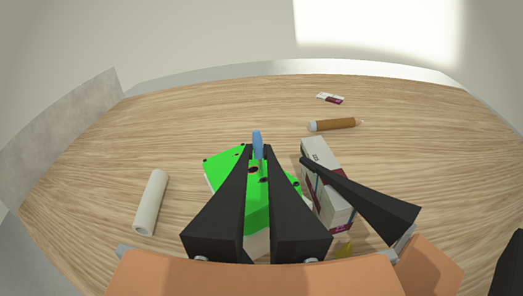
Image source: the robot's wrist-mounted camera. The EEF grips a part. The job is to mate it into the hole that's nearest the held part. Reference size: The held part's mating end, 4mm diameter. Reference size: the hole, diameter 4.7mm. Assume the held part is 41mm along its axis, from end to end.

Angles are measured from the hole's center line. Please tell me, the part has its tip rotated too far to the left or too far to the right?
Too far to the left.
